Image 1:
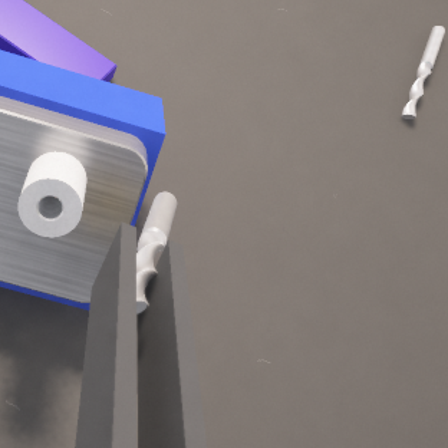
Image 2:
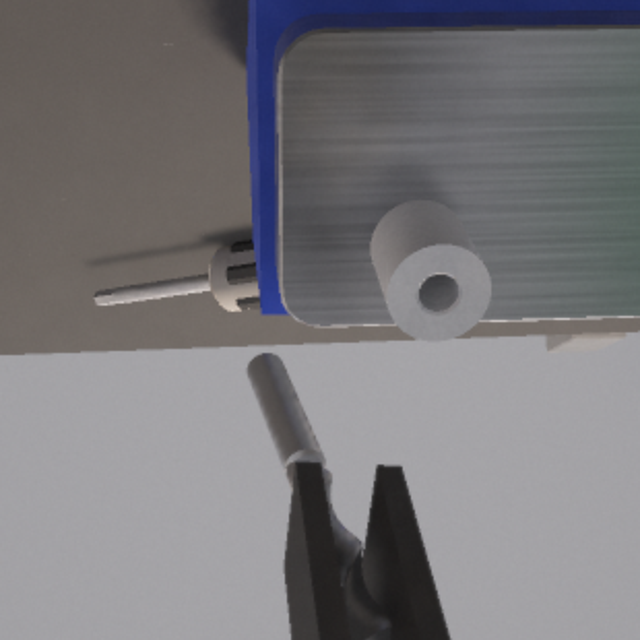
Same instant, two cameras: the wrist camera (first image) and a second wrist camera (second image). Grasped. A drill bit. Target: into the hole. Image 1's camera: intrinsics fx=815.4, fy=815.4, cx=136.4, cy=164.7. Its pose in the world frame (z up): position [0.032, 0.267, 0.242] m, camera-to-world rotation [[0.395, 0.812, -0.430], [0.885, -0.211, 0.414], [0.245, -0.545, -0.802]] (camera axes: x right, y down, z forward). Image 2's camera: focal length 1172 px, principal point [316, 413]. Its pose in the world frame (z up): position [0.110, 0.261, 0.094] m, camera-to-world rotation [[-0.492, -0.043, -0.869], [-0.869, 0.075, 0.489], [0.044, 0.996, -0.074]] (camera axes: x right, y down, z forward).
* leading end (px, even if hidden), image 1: [165, 202]
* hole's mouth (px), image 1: [50, 208]
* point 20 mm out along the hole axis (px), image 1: [41, 242]
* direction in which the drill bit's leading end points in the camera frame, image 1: [0.13, -0.26, 0.96]
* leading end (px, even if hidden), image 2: [264, 367]
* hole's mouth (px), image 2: [439, 294]
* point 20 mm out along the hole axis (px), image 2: [464, 351]
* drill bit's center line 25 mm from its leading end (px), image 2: [300, 455]
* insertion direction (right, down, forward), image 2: [-0.09, -0.50, 0.86]
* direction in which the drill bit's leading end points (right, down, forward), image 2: [-0.24, -0.53, 0.82]
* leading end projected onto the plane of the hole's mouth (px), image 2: [264, 362]
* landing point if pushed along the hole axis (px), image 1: [165, 199]
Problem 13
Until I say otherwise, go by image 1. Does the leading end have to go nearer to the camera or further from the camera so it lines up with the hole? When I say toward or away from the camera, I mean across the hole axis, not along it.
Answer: further
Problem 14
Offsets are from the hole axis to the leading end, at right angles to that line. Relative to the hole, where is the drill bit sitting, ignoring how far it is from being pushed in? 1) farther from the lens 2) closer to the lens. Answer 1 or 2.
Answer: 2
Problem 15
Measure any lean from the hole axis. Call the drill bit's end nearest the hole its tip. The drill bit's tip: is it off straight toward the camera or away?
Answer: Away, by 4.6°.
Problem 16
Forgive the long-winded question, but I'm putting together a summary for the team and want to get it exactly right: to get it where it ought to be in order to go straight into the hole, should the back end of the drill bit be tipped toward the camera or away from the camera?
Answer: Away
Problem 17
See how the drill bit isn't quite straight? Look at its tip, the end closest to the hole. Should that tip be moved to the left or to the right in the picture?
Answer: Left
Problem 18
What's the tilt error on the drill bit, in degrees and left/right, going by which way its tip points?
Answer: 8.0° right
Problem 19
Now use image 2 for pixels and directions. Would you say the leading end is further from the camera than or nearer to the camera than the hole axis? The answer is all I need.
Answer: further
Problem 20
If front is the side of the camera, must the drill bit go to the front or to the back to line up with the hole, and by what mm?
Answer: To the front, 3.8 mm.
